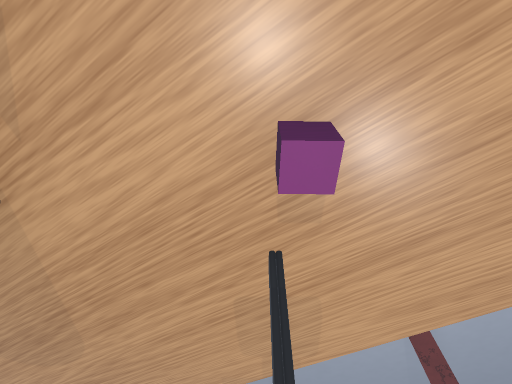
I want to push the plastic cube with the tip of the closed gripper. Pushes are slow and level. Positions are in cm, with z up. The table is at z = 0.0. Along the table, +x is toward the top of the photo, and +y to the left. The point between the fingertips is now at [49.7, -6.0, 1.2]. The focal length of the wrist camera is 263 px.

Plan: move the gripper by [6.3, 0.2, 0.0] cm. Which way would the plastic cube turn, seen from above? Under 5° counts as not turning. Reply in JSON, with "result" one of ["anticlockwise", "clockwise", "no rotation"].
{"result": "clockwise"}
